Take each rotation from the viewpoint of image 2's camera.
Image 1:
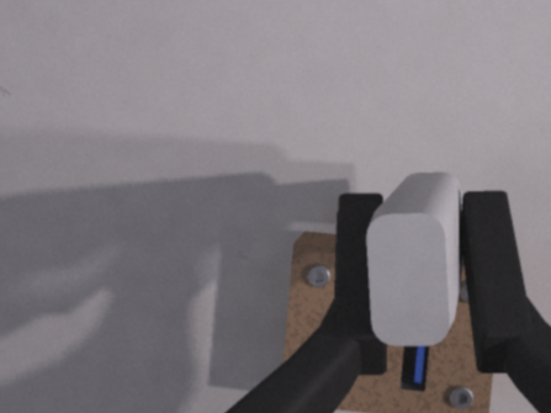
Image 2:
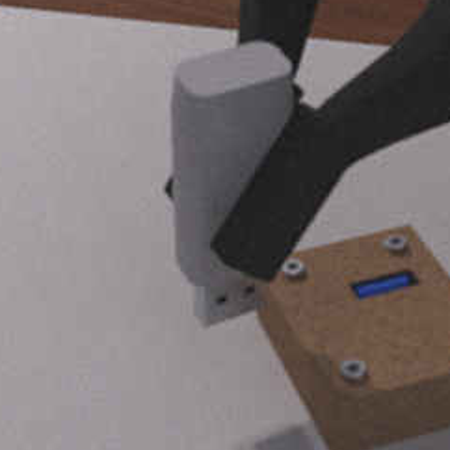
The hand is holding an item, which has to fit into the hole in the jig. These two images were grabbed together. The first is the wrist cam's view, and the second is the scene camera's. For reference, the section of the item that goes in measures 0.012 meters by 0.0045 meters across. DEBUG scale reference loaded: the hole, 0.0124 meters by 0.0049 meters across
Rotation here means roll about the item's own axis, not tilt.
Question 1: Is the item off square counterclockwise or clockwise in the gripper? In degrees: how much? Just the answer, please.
counterclockwise, 2°
